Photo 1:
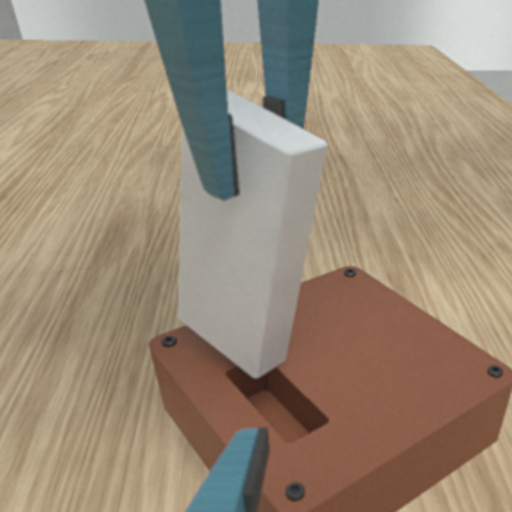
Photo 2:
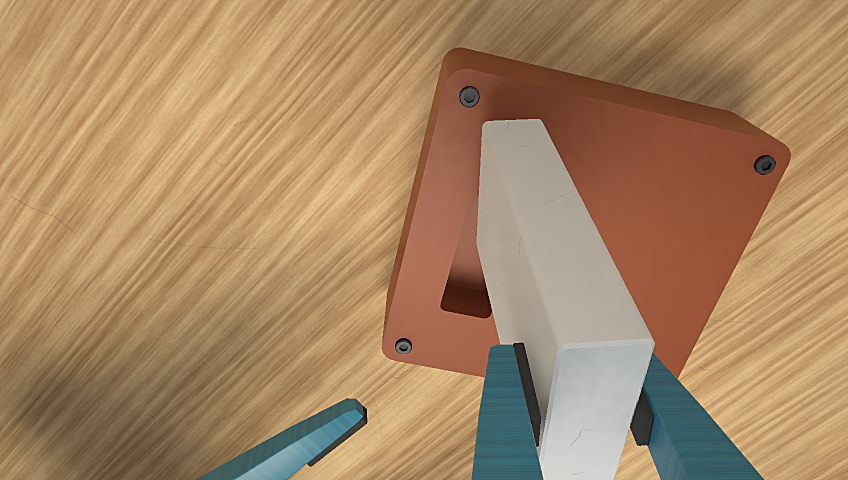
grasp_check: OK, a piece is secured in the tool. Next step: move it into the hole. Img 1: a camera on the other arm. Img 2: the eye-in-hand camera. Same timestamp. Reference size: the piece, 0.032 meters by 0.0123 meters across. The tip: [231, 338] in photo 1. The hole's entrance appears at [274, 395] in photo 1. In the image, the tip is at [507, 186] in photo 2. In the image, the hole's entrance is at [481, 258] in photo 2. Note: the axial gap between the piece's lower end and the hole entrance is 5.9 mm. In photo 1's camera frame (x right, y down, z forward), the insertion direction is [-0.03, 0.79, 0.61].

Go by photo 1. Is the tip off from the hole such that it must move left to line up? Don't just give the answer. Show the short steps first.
Tip at [231, 338], hole at [274, 395]
Gap along the axis ≈ 5.9 mm
Pushed straight in, it lands at [233, 355]
Its miss has a component of 37.4 px left
Scale that way ≈ 3.68 px/mm
Offset = 37.4 / 3.68 = 10.2 mm
Answer: no

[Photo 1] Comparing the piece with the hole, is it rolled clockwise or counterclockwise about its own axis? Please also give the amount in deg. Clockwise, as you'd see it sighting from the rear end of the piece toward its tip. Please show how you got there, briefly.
Across its tip, its midline runs from [194, 310] to [270, 369]
Matched to the hole, that would run from [205, 306] to [259, 374]
So it's rolled about 14° counterclockwise
Answer: counterclockwise, 14°

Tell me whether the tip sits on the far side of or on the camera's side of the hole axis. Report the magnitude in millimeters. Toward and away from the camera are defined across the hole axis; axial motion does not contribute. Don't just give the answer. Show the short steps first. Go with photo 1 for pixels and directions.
Photo 1: tip at [231, 338], hole at [274, 395]
Photo 2: tip at [507, 186], hole at [481, 258]
Let g be the gap along the axis, d the offset away from photo 1's camera, and s the offset to the right in photo 1
s ≈ -10.1 mm
In photo 1 it looks 16.9 mm out along the axis: 0.73 g + 0.69 d + 0.03 s = 16.9
In photo 2 it looks -14.5 mm out along the axis: 0.48 g - 0.56 d + 0.67 s = -14.5
Solving: g = 5.8 mm, d = 18.8 mm
Answer: far side, 18.8 mm

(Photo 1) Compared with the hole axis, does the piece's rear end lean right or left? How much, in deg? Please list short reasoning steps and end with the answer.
Tip at [231, 338]
50 mm back along its center line: [248, 172]
If it were straight, that would be at [209, 163]
The difference has a component of 38.6 px right
At about 4.54 px/mm, that's 38.6 / 4.54 = 8.5 mm
Its rear end leans asin(8.5 / 50) = 10° that way, so its tip points left
Answer: right, 10°

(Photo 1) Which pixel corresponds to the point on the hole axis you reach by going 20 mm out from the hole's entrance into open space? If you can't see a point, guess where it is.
[270, 335]

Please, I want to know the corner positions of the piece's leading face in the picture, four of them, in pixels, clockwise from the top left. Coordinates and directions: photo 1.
[178, 318], [209, 303], [285, 359], [255, 378]

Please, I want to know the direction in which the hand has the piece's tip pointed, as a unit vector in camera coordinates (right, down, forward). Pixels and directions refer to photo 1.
[-0.22, 0.75, 0.63]

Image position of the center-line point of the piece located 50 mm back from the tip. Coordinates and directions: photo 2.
[566, 358]

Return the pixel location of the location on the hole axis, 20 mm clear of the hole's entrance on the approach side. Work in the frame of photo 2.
[488, 303]

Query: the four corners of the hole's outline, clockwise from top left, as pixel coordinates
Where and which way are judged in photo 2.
[472, 191], [527, 203], [489, 319], [438, 309]

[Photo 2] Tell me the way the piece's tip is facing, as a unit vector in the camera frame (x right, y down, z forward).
[-0.08, -0.60, 0.80]

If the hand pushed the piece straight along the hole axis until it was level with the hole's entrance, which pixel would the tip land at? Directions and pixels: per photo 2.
[504, 176]
